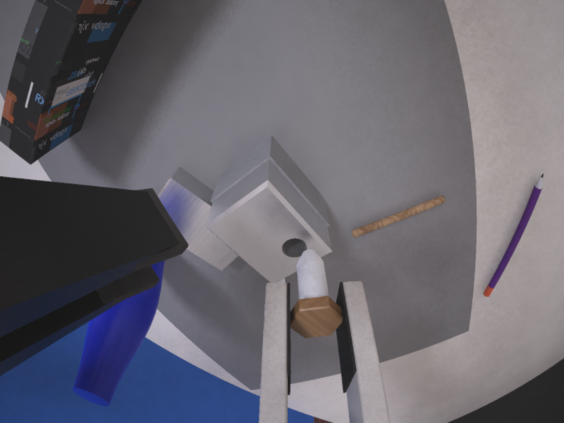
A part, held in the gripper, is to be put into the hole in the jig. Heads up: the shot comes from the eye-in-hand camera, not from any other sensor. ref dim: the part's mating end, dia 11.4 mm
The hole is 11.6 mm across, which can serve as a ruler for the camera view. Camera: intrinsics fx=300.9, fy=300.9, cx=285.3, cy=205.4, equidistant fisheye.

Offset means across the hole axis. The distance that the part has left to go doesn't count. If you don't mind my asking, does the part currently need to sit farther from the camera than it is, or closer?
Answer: farther
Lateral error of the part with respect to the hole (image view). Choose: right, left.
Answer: Right
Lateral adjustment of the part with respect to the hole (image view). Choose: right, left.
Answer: Left
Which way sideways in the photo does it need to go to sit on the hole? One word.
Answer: left
